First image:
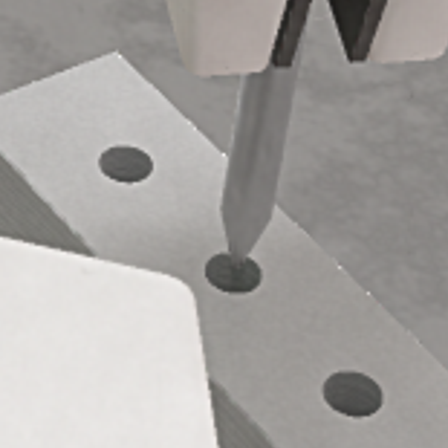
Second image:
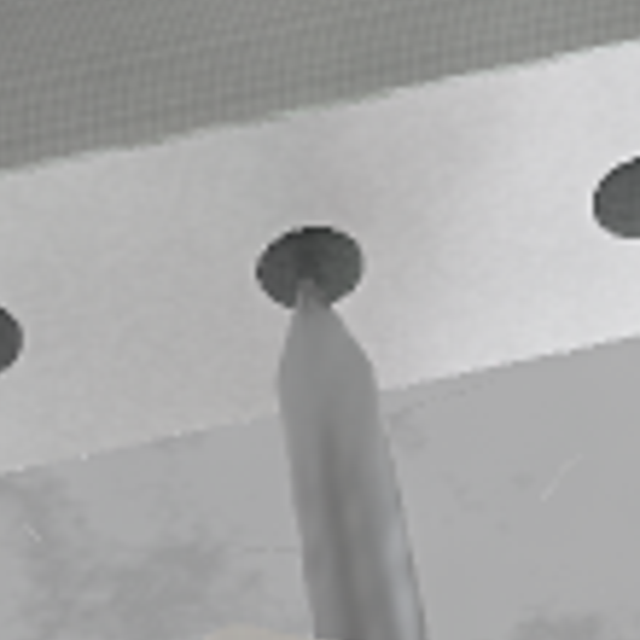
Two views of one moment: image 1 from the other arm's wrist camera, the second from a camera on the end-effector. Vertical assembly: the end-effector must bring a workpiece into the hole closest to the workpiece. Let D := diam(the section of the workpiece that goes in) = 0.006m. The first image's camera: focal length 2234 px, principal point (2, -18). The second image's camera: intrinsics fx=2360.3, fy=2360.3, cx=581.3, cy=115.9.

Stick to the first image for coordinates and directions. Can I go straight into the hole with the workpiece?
Yes. It's lined up and straight, so guide it straight in.
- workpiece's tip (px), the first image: (236, 267)
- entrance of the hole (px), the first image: (233, 272)
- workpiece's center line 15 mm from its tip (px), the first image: (253, 171)
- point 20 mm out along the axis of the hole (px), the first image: (255, 143)
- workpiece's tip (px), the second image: (307, 282)
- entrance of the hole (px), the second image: (310, 268)
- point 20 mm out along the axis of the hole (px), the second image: (352, 500)
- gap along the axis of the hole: 1.2 mm
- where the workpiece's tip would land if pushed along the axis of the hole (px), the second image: (305, 269)
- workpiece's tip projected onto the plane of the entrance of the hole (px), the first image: (235, 274)
